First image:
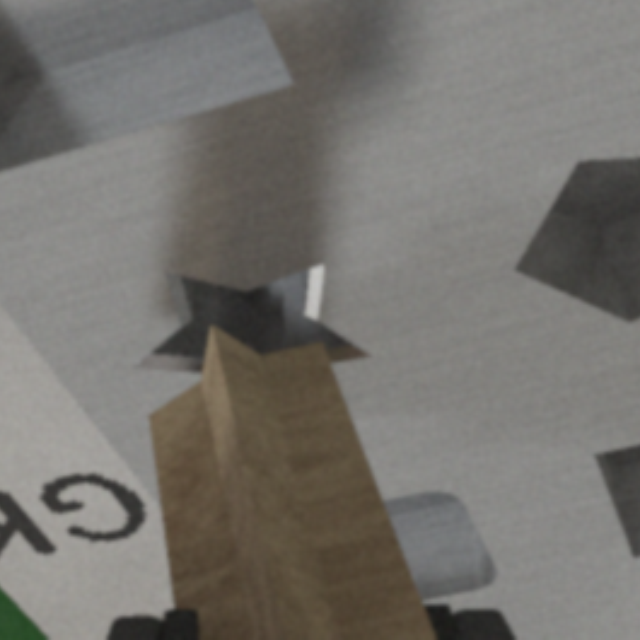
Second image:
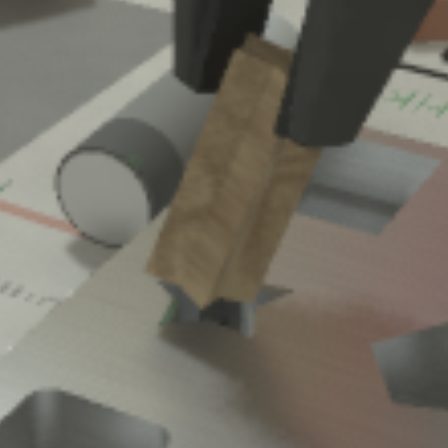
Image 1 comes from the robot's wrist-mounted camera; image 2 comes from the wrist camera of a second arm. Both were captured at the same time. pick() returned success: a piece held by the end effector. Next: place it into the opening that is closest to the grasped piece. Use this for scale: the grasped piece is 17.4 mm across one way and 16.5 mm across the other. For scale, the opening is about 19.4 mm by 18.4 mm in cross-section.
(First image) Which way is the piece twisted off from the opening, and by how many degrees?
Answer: Clockwise, 20.4°
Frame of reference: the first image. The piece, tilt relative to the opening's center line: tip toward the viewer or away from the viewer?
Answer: away
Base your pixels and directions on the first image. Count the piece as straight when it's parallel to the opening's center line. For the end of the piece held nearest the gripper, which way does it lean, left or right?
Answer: right
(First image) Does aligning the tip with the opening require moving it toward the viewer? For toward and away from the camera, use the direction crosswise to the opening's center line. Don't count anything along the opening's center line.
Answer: yes
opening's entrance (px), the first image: (250, 337)
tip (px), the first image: (246, 401)
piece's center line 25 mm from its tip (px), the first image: (299, 607)
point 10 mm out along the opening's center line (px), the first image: (252, 431)
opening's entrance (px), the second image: (216, 295)
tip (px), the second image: (196, 278)
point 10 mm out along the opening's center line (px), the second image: (218, 239)
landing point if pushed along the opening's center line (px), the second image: (196, 303)
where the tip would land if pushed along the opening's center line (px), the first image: (245, 362)
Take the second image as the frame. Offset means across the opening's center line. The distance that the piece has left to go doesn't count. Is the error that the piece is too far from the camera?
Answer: No
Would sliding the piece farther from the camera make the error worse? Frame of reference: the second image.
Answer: No
